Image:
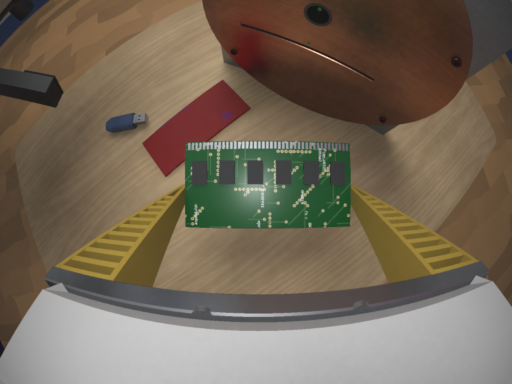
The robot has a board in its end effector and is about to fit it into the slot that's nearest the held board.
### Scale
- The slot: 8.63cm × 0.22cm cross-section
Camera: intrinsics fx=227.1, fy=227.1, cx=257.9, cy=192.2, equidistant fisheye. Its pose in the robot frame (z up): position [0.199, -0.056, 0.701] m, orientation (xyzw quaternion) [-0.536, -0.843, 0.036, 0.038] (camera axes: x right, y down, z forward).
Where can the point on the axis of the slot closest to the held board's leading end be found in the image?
(262, 132)

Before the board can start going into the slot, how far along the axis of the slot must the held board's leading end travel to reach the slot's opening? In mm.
62.0 mm

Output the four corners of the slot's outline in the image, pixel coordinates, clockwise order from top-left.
(242, 24), (372, 78), (370, 80), (243, 26)

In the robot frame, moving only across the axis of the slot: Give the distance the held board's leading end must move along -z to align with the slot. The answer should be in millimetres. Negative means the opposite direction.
-7.7

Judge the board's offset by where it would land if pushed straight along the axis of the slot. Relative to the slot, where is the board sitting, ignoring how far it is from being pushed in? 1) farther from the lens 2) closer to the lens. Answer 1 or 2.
1

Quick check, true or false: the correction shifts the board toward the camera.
True

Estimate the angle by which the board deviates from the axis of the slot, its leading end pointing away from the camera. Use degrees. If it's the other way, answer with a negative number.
-5

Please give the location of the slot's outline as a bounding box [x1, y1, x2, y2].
[242, 24, 372, 80]

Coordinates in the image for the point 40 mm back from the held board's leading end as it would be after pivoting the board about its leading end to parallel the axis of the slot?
(234, 213)

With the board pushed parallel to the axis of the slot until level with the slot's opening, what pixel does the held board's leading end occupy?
(310, 57)

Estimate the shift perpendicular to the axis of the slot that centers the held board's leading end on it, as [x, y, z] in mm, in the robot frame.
[0.0, -3.7, 7.7]

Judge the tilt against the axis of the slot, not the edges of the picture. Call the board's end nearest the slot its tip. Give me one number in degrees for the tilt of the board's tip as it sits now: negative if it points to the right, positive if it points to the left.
+26°

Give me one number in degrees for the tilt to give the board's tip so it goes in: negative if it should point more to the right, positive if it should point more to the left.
-26°

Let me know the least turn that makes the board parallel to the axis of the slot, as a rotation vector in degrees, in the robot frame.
[0, -7, -25]

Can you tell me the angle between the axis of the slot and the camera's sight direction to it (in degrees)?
46°

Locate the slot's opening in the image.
(307, 47)
